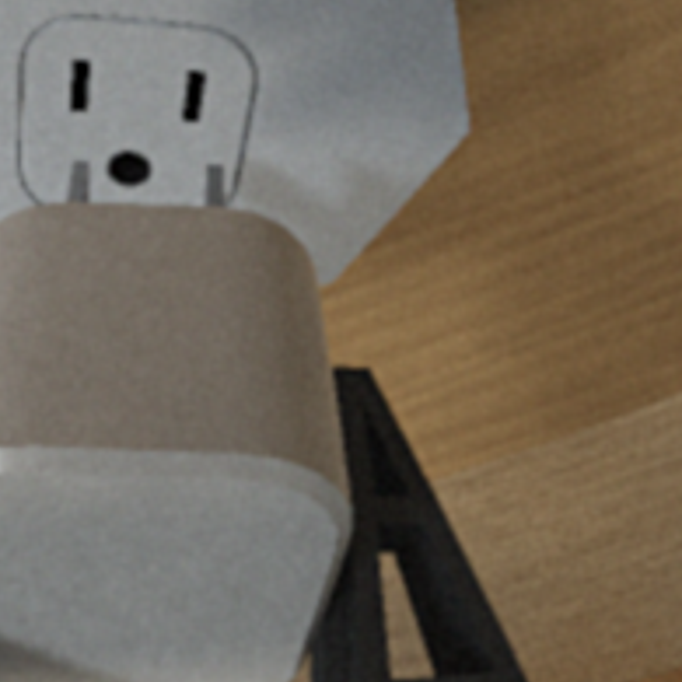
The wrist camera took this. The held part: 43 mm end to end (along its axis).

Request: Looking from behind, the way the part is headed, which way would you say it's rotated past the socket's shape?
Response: Counterclockwise.

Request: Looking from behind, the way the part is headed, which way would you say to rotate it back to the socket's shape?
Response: Clockwise.

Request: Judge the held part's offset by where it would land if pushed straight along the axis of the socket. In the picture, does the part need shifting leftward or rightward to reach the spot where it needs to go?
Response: It needs shifting leftward.

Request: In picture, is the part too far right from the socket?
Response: Yes

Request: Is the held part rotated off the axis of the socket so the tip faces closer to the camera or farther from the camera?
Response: Farther

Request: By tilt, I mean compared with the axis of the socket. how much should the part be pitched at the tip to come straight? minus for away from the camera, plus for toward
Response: +2°

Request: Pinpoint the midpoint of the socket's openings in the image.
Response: (133, 128)

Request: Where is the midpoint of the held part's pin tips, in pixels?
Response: (146, 228)

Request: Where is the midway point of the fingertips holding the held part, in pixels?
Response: (140, 373)

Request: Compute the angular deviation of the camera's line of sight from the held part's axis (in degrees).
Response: 39

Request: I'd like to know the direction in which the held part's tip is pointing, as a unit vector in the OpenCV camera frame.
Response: [0.02, -0.67, 0.74]

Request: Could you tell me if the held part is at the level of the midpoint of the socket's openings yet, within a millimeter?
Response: No

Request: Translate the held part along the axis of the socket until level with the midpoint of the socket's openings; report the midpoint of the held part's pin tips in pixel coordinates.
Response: (151, 129)

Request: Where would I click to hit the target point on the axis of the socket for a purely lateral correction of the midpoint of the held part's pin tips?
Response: (125, 227)
